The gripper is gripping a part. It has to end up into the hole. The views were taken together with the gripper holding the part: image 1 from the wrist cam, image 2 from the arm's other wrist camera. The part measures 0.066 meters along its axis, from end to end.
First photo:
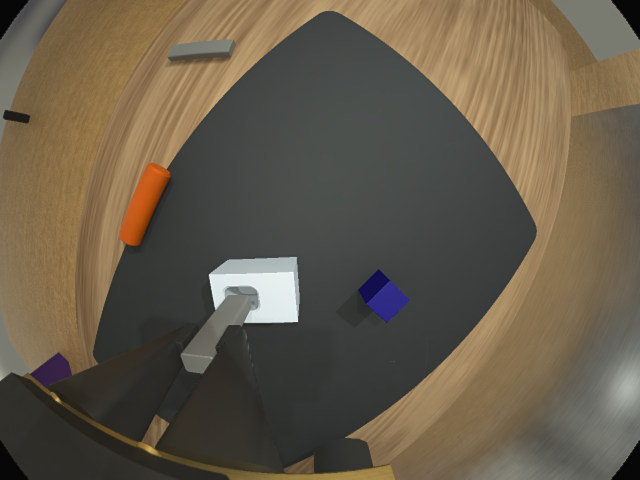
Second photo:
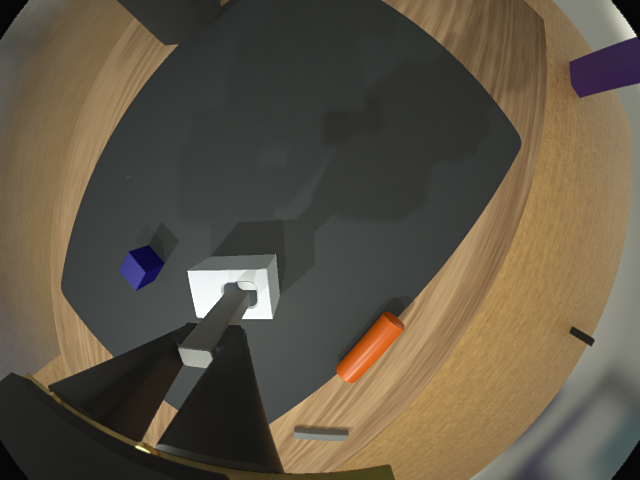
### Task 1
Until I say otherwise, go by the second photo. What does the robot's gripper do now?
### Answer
It's lined up and straight, so push it straight in.
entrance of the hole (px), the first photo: (240, 299)
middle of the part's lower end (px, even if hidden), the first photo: (239, 301)
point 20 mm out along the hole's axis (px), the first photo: (231, 313)
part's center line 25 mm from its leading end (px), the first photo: (227, 320)
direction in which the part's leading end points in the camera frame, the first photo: [-0.04, -0.16, 0.99]
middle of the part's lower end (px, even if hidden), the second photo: (238, 297)
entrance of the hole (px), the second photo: (239, 295)
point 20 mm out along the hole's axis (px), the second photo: (230, 308)
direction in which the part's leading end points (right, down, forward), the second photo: [-0.04, -0.16, 0.99]
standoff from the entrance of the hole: 3 mm
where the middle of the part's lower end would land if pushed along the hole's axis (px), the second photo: (239, 295)
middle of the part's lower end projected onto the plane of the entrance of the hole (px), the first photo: (240, 300)
